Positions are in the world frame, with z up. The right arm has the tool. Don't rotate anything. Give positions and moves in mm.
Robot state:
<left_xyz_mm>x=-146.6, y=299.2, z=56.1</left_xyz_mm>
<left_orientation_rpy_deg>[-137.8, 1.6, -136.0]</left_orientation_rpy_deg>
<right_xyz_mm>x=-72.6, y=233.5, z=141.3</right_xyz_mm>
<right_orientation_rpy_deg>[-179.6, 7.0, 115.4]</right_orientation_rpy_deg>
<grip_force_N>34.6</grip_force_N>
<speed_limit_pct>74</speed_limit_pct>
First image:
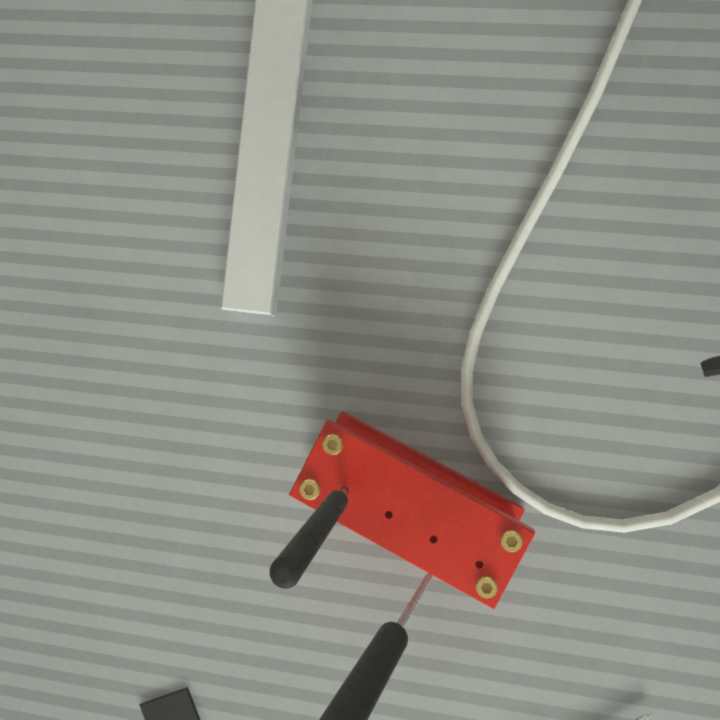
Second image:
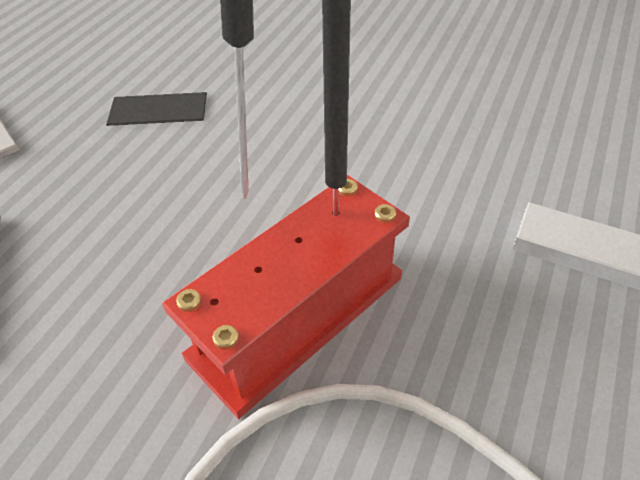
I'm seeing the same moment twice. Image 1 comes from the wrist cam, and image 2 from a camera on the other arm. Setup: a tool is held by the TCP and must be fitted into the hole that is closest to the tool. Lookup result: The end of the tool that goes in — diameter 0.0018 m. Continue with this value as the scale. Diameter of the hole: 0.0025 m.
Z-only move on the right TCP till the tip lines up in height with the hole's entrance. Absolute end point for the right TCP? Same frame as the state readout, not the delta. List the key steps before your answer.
Now at x=-72.6, y=233.5, z=141.3
Move by x=0.0, y=0.0, z=-28.6
x: -72.6 + 0.0 = -72.6
y: 233.5 + 0.0 = 233.5
z: 141.3 - 28.6 = 112.7
So: x=-72.6, y=233.5, z=112.7
